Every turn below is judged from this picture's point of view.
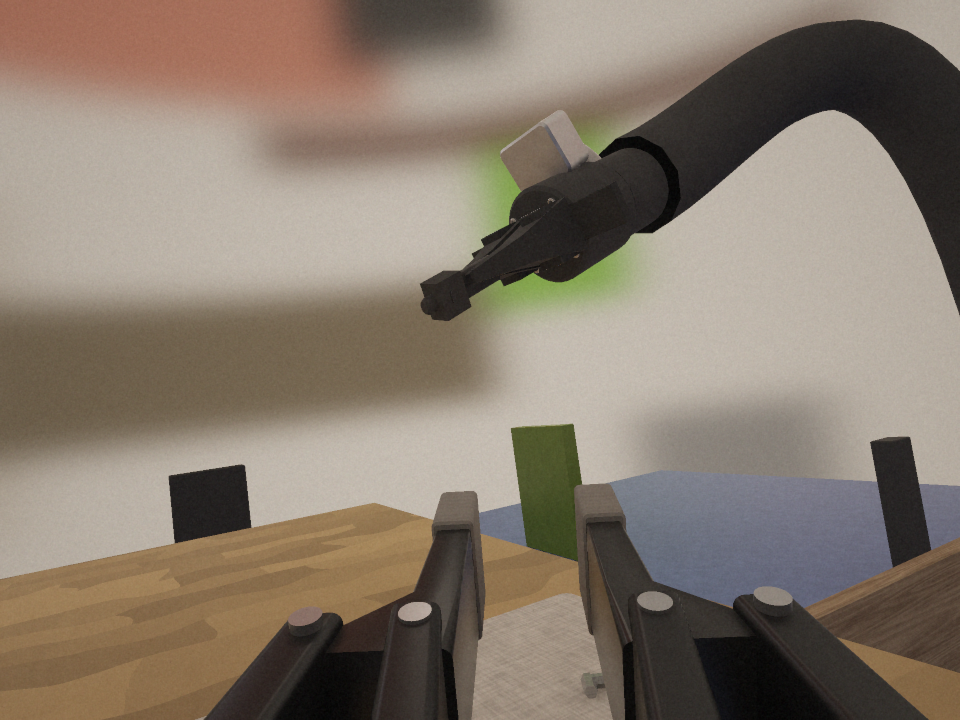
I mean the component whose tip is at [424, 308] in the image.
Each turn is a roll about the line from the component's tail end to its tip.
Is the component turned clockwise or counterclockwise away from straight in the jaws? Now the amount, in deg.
16° clockwise
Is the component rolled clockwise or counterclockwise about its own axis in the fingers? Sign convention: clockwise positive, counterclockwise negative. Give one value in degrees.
16
